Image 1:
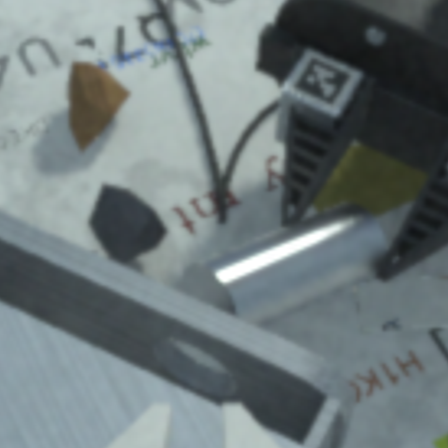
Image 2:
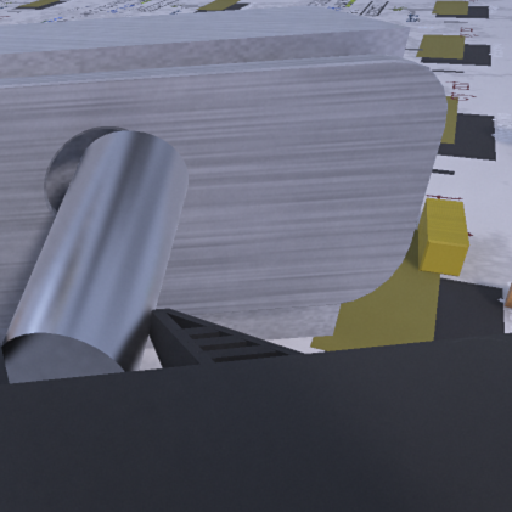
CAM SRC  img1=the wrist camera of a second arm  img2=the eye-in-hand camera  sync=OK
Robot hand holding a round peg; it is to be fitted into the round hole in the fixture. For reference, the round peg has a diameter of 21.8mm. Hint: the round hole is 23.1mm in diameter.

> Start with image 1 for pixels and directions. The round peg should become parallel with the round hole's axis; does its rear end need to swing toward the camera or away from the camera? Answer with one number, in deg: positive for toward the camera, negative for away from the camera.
+14

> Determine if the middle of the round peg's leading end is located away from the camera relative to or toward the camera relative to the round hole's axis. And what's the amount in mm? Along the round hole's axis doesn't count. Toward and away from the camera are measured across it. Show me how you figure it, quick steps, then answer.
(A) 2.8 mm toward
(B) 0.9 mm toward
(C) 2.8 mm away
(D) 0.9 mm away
Image 1: tip at [208, 305], round hole at [207, 345]
Image 2: tip at [132, 177], round hole at [100, 183]
Let g be the gap along the axis, d the offset away from image 1's camera, and s the offset to the right in image 1
s ≈ -4.9 mm
In image 1 it looks 8.7 mm out along the axis: 0.92 g - 0.4 d = 8.7
In image 2 it looks 2.7 mm out along the axis: 0.41 g + 0.85 d - 0.34 s = 2.7
Solving: g = 8.3 mm, d = -2.8 mm
=> A

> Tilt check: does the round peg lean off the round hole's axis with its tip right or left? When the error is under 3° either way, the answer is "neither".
left
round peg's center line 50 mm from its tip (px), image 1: [350, 243]
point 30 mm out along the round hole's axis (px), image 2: [141, 240]
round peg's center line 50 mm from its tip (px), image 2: [66, 368]
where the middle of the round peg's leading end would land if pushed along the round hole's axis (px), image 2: [121, 164]
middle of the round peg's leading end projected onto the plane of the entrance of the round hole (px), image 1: [192, 331]
